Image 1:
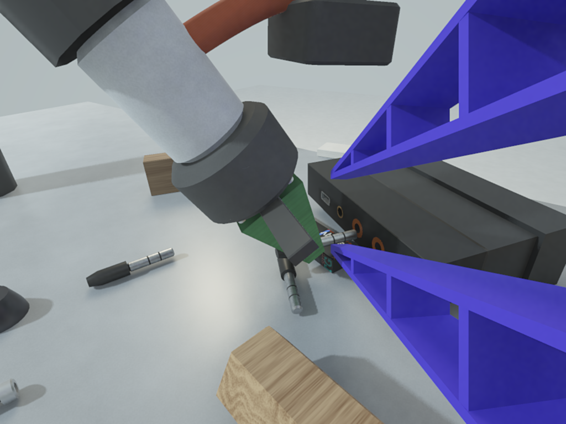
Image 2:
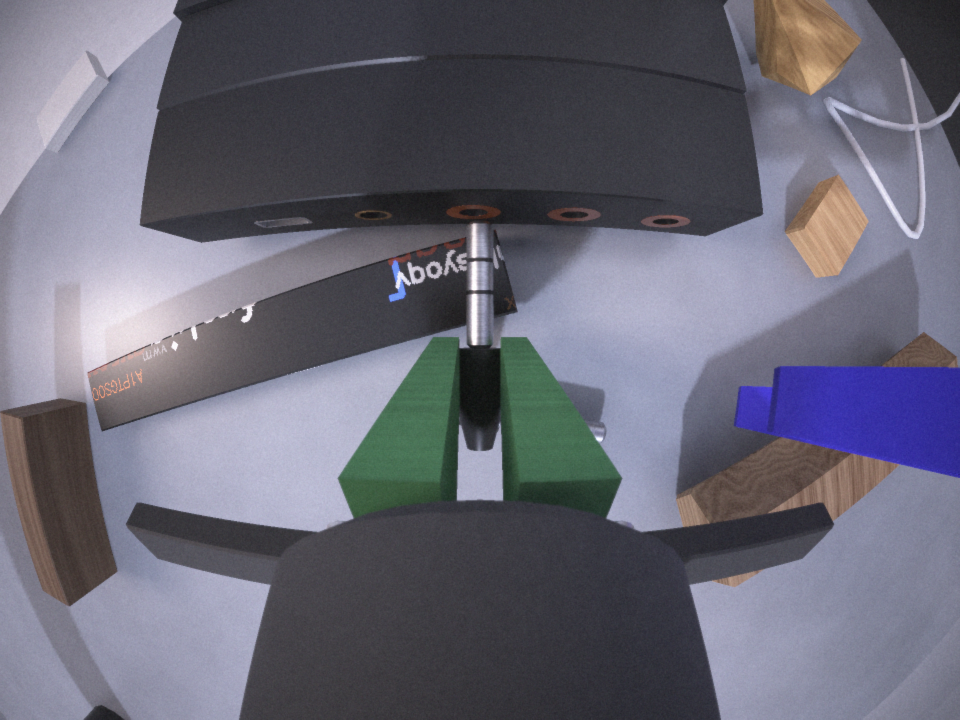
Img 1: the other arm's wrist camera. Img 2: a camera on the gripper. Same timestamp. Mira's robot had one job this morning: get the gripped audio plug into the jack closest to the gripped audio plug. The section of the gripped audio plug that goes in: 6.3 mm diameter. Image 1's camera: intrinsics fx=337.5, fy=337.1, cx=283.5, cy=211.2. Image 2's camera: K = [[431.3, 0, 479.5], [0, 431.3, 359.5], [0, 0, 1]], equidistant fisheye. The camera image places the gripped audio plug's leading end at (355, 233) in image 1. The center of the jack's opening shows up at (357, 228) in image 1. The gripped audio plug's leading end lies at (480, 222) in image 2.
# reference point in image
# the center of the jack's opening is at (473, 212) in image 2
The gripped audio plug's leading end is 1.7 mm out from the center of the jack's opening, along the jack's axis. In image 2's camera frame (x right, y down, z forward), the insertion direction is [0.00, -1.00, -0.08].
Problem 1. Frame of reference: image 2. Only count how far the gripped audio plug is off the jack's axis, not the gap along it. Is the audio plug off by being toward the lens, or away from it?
Away from the lens, 3 mm.
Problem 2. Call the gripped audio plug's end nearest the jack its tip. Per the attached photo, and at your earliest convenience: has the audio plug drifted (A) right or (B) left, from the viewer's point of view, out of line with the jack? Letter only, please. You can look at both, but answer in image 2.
A
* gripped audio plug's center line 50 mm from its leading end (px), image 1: (283, 251)
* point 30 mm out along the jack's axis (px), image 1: (314, 238)
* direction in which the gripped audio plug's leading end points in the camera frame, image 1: [0.94, -0.20, 0.27]
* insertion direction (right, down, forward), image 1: [0.94, -0.20, 0.27]
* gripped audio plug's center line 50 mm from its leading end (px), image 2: (480, 431)
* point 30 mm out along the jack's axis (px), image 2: (473, 341)
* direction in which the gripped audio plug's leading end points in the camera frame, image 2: [0.00, -1.00, -0.08]
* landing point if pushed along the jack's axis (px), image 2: (480, 215)
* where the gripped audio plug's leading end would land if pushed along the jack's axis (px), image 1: (358, 233)
